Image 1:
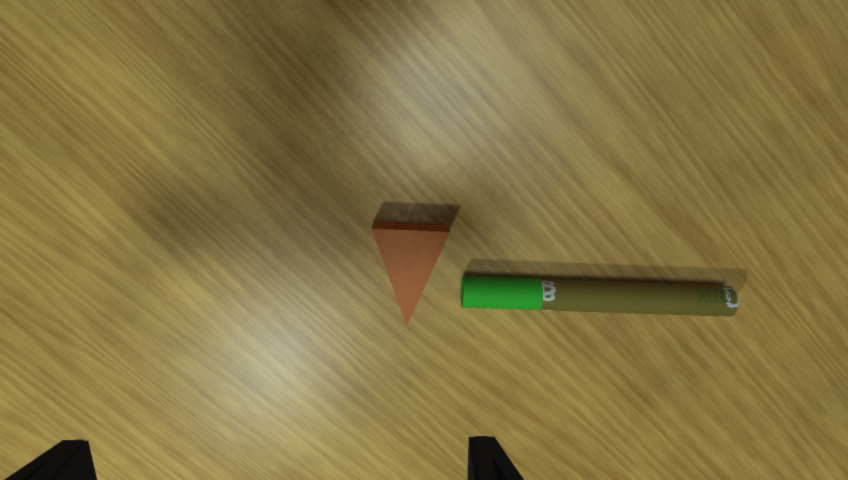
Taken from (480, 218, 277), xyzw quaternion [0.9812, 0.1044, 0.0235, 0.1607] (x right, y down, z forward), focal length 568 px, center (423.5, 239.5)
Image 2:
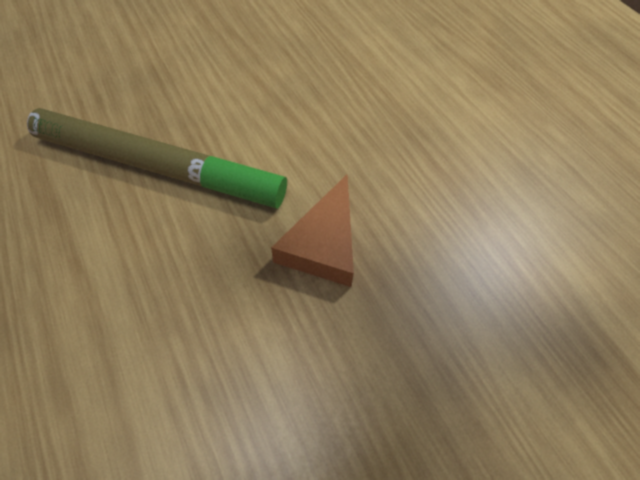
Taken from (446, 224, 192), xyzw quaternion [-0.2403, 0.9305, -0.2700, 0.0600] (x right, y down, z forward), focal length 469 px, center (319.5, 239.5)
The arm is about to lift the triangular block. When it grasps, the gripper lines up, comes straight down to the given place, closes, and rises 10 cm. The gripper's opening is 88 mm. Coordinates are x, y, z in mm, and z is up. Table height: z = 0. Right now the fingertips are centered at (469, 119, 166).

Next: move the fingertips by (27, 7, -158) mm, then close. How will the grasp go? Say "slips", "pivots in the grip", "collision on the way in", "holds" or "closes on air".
holds

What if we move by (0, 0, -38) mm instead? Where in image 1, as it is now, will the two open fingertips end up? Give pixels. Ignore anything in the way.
(163, 379) and (456, 377)
